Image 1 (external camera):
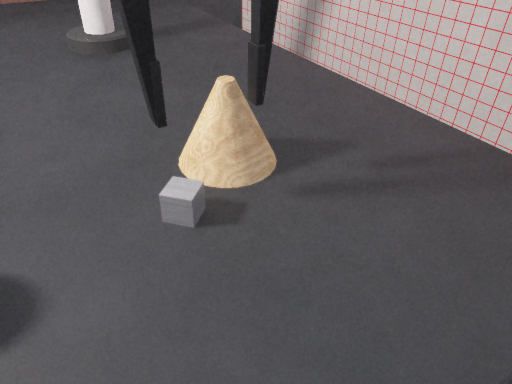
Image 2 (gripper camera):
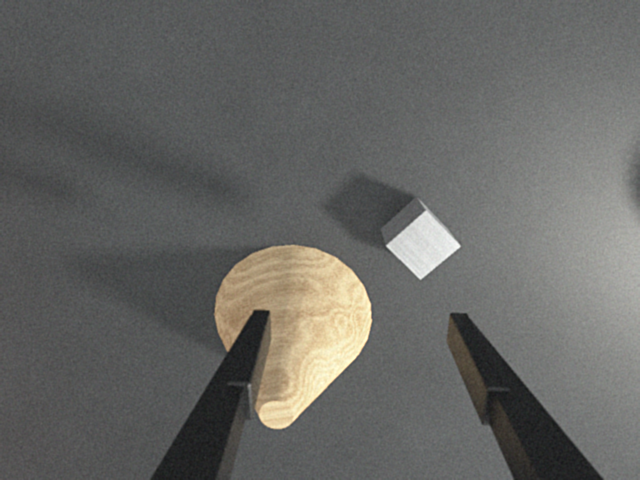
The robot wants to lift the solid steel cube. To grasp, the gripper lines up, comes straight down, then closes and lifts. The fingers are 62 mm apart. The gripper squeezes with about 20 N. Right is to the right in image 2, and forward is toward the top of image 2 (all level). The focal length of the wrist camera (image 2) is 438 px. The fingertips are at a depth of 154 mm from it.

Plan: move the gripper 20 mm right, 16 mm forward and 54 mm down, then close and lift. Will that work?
Yes.
